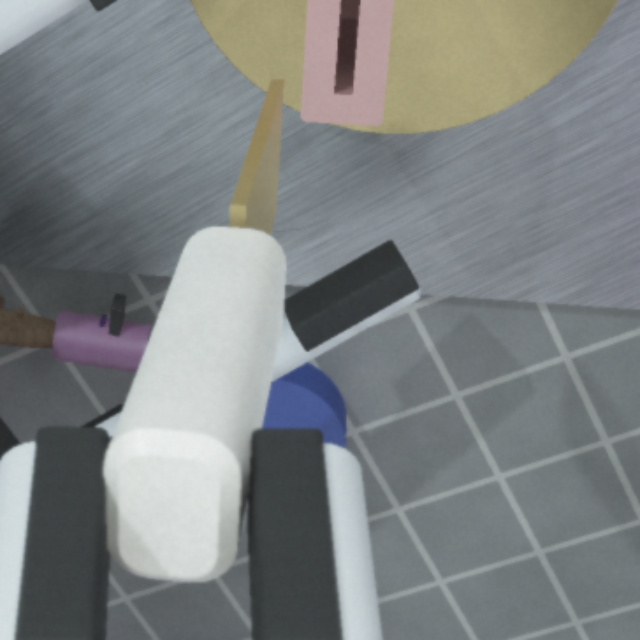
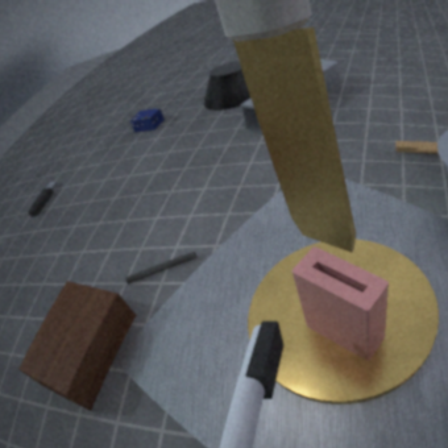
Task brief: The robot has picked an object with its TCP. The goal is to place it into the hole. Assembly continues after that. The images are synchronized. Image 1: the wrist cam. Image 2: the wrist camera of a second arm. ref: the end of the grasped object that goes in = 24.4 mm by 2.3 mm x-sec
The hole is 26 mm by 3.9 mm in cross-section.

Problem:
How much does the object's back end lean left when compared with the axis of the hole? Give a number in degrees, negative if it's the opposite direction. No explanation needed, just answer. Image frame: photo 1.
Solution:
2

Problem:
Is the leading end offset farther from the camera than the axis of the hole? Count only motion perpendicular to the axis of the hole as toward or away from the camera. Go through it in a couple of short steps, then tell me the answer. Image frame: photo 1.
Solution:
Photo 1: leading end at (277, 133), hole at (347, 34)
Photo 2: leading end at (327, 242), hole at (339, 276)
Let g be the gap along the axis, d the offset away from photo 1's camera, and s the offset to the right in photo 1
s ≈ -11.1 mm
In photo 1 it looks 18.4 mm out along the axis: 0.37 g + 0.93 d + 0.05 s = 18.4
In photo 2 it looks 11.5 mm out along the axis: 0.62 g - 0.53 d + 0.58 s = 11.5
Solving: g = 34.6 mm, d = 6.6 mm
Final answer: Yes

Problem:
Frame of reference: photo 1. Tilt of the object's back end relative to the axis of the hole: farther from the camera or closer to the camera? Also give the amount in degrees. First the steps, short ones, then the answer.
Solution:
Leading end at (277, 133)
50 mm back along its center line: (248, 234)
If it were straight, that would be at (255, 273)
The difference has a component of 36.1 px closer to the camera
At about 5.53 px/mm, that's 36.1 / 5.53 = 6.5 mm
Its back end leans asin(6.5 / 50) = 7° that way, so its leading end points farther from the camera
Final answer: Closer, 7 degrees
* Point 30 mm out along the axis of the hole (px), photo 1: (342, 97)
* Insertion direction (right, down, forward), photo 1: [0.11, -0.59, 0.80]
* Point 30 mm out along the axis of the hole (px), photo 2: (333, 225)
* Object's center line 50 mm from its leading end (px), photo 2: (288, 103)
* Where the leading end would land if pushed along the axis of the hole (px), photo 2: (335, 301)
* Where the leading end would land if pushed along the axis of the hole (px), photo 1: (289, 58)

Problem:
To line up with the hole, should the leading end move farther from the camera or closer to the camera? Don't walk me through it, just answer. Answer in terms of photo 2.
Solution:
Farther

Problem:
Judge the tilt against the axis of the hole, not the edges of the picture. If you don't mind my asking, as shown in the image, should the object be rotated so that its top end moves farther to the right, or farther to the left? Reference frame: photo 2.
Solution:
Its top end should move 7° farther to the right.

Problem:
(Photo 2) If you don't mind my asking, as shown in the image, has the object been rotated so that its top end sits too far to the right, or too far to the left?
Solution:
Its top end sits 7° too far to the left.
